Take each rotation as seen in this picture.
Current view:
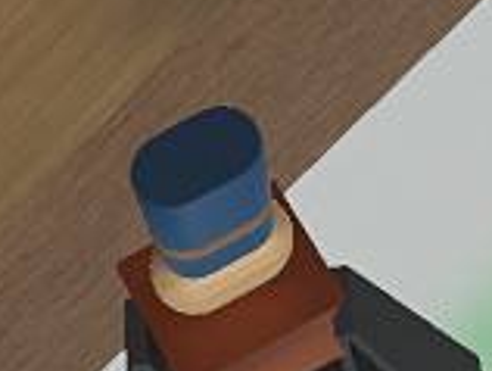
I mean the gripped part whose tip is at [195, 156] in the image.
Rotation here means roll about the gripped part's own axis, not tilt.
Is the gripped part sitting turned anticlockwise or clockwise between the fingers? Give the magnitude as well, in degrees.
23.0° anticlockwise

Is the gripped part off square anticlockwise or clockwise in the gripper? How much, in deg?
23.0° anticlockwise
